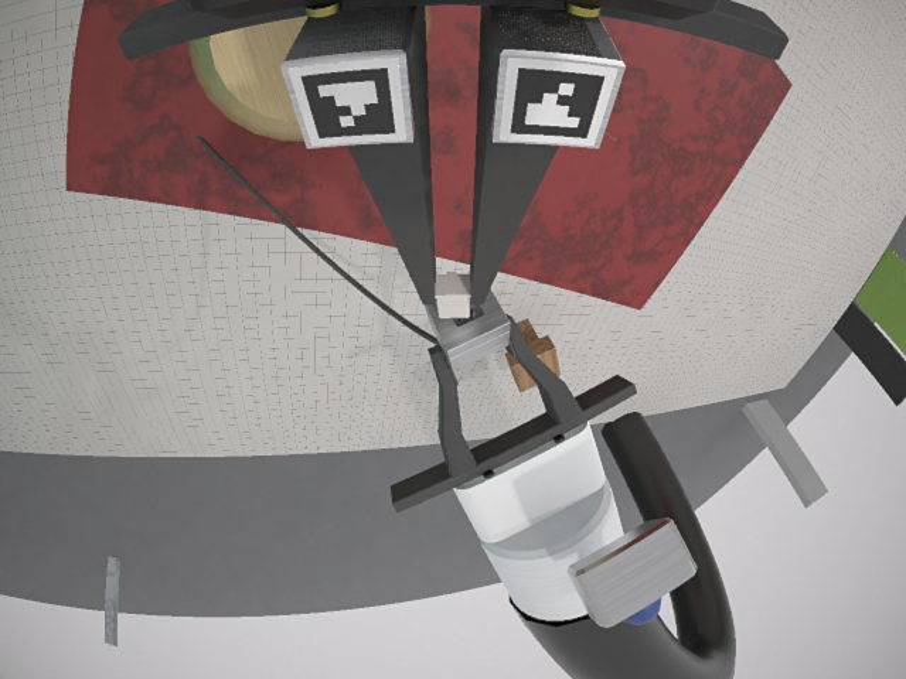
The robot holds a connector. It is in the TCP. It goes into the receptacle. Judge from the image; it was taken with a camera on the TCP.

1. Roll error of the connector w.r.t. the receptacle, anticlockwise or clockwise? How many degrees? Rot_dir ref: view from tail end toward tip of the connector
25° clockwise
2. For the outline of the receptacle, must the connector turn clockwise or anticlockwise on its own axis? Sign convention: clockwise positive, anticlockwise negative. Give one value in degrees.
-25
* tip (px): (454, 308)
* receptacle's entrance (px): (466, 312)
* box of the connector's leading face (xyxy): [439, 299, 469, 318]
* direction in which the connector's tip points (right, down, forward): [0.05, 0.42, 0.91]
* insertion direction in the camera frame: [0.09, 0.36, 0.93]
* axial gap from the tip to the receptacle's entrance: 0.0047 m
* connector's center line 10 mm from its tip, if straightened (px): (451, 295)
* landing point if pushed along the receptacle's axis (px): (455, 314)
